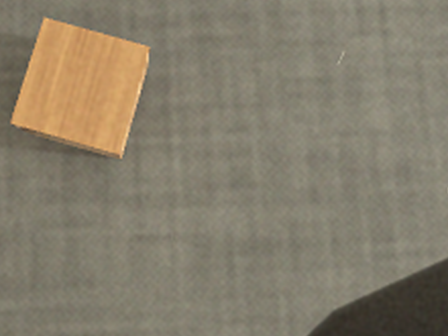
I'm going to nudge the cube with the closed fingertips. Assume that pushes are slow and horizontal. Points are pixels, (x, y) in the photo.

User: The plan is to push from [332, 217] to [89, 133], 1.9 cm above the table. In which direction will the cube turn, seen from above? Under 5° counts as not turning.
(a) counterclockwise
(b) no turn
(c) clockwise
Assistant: c
